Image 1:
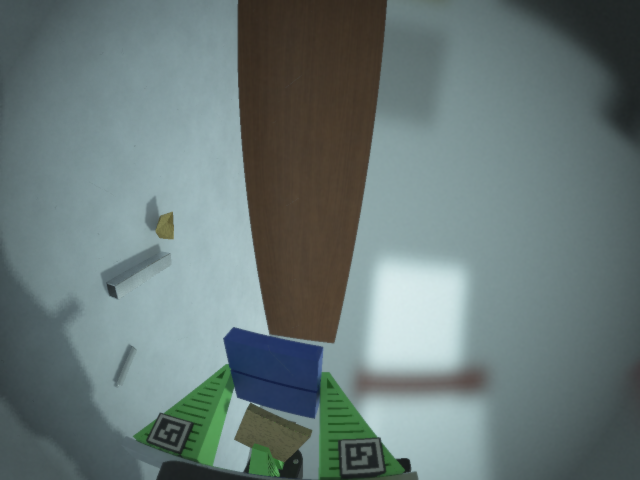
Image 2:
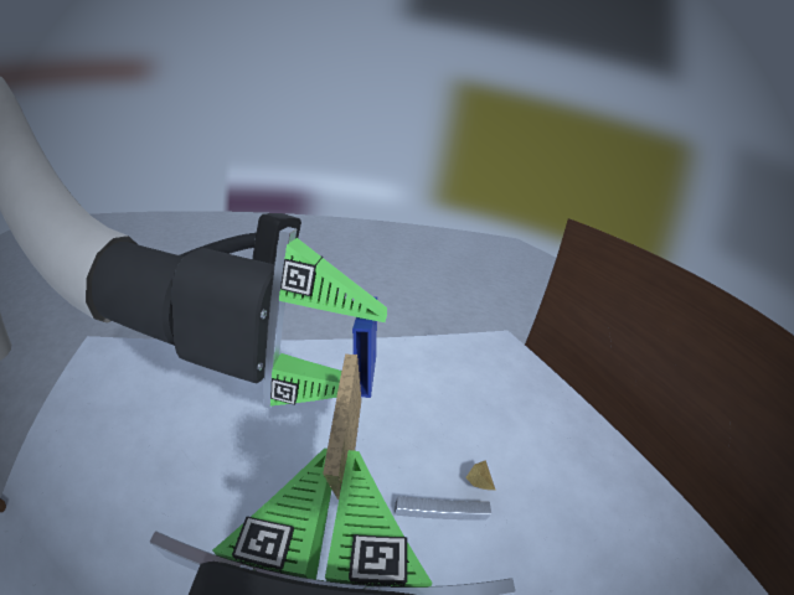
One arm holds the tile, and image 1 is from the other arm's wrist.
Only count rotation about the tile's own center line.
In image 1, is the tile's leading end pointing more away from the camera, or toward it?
toward
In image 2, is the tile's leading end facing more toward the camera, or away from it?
away
